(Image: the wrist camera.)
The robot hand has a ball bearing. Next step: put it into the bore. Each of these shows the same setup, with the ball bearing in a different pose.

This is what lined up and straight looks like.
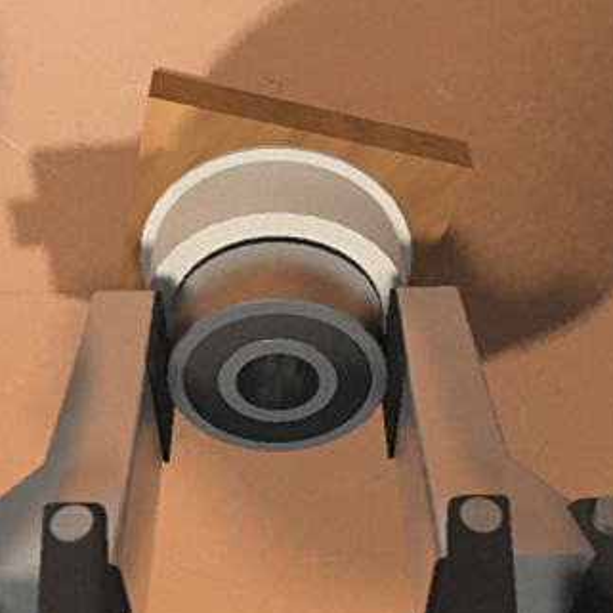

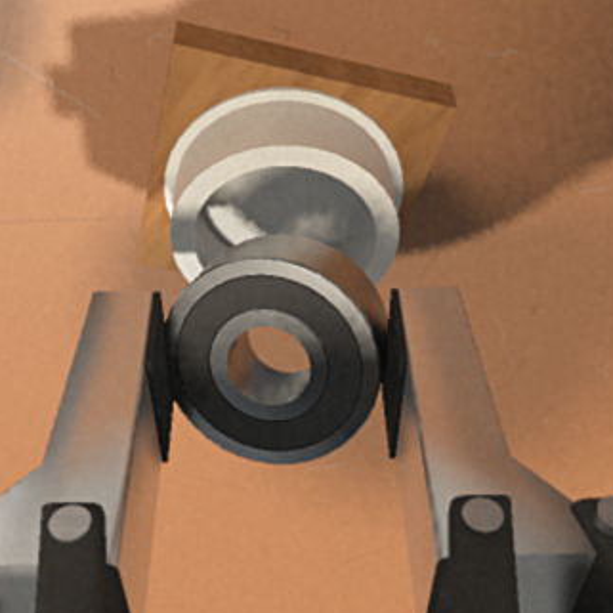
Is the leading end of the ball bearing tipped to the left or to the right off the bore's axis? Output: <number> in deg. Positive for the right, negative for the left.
13
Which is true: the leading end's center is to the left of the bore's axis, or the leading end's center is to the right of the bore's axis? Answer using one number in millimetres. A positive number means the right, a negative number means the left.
0.0
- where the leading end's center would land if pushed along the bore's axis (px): (284, 222)
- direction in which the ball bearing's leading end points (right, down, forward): [0.20, -0.38, 0.90]

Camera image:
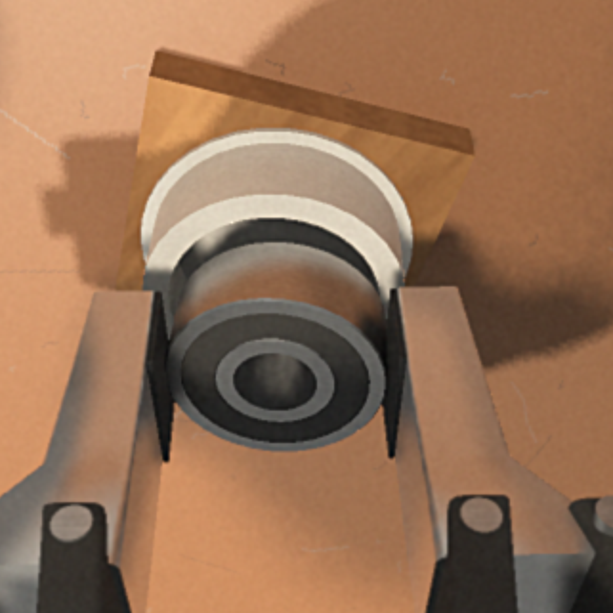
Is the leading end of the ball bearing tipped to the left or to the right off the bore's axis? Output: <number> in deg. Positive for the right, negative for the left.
3
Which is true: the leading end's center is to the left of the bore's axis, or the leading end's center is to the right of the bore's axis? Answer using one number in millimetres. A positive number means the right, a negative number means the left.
1.3
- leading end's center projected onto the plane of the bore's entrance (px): (282, 312)
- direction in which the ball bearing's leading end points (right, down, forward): [0.06, -0.71, 0.70]

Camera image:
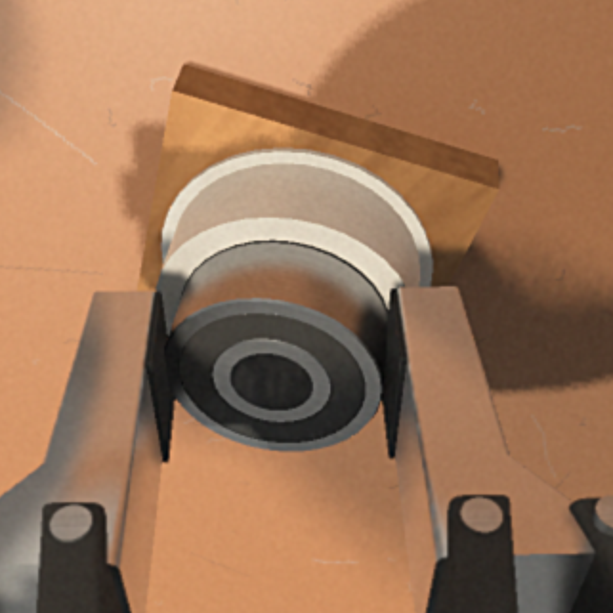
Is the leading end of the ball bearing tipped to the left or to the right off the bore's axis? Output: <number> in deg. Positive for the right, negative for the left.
1
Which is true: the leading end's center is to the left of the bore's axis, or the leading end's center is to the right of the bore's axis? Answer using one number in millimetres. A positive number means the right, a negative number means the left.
0.0
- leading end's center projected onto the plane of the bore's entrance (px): (284, 323)
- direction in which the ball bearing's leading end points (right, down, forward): [0.14, -0.71, 0.69]

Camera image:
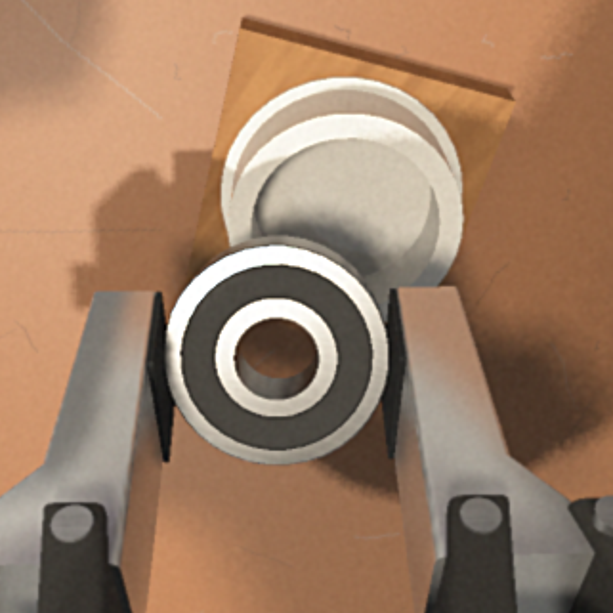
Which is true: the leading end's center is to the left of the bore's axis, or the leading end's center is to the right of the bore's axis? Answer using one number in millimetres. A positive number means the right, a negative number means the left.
-12.1
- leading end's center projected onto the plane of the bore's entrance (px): (279, 267)
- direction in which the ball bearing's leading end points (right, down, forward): [0.00, -0.24, 0.97]

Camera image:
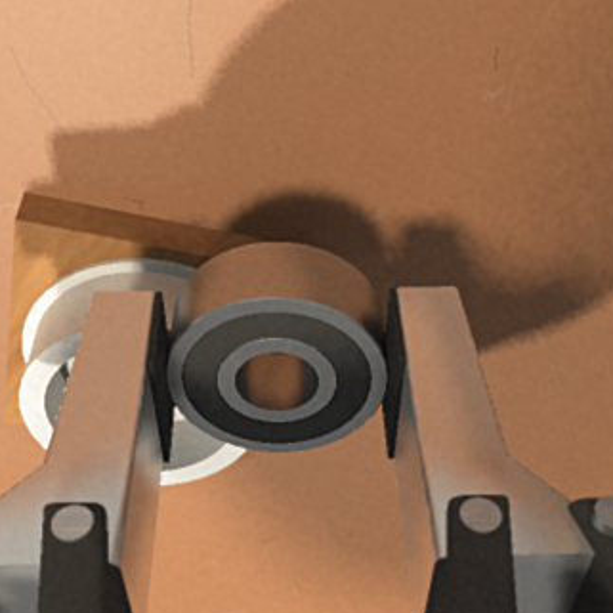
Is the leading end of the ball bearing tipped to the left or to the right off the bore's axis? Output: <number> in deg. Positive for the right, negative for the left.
2
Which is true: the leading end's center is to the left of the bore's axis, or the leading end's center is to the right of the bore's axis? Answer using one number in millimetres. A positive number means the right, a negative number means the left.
21.5
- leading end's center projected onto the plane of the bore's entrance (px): (278, 319)
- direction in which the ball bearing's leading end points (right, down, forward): [0.00, -0.71, 0.71]

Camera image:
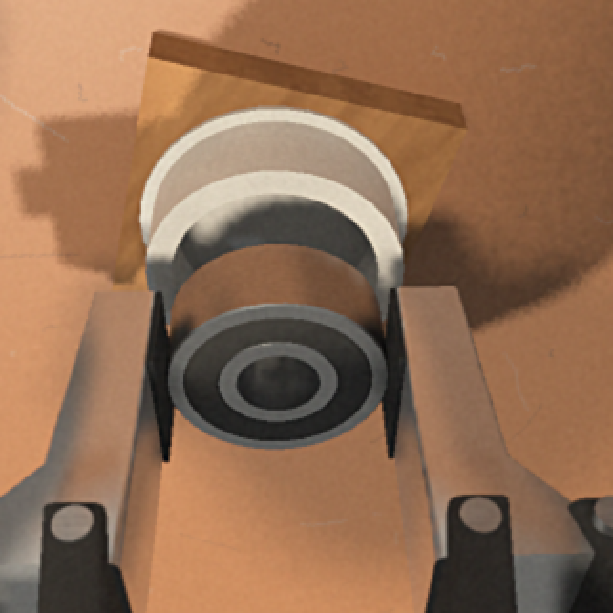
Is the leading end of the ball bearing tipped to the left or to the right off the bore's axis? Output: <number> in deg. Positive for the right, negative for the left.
-1
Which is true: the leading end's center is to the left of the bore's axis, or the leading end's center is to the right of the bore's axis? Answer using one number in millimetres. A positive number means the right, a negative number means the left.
0.0
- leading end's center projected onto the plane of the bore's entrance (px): (275, 289)
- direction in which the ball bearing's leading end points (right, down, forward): [-0.05, -0.74, 0.67]

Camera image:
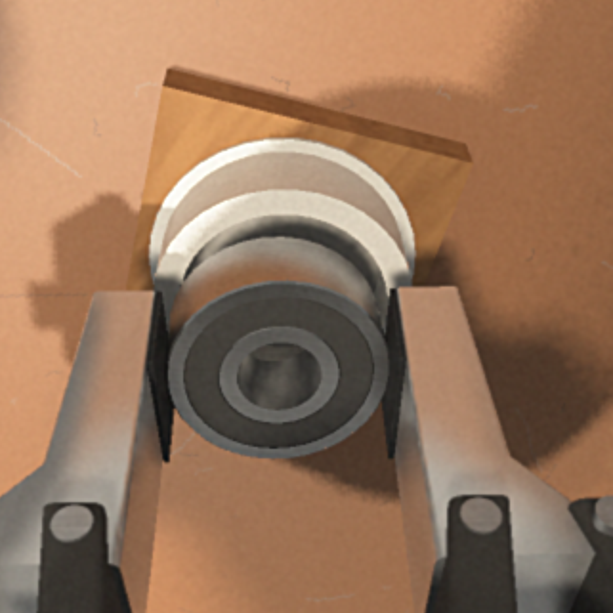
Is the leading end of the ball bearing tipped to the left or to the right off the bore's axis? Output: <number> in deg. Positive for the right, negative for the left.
-3
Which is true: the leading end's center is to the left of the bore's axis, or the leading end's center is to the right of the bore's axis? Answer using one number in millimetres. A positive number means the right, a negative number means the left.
-1.5
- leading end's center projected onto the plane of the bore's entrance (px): (274, 315)
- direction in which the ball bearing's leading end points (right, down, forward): [-0.08, -0.60, 0.80]
